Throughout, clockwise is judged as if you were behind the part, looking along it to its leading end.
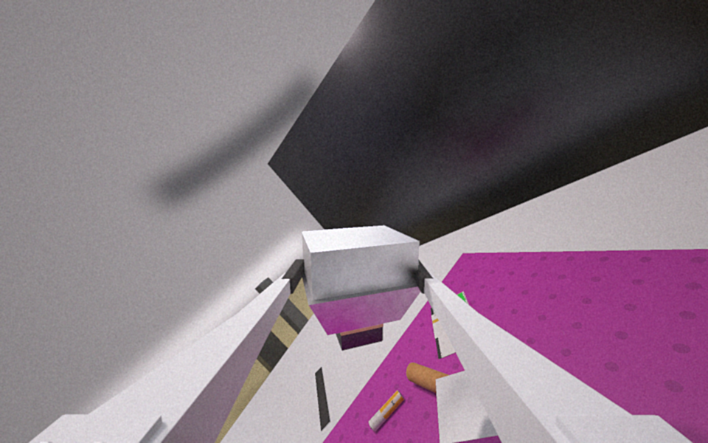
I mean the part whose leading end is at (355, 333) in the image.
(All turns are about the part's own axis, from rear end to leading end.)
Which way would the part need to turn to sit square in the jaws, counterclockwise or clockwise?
Clockwise
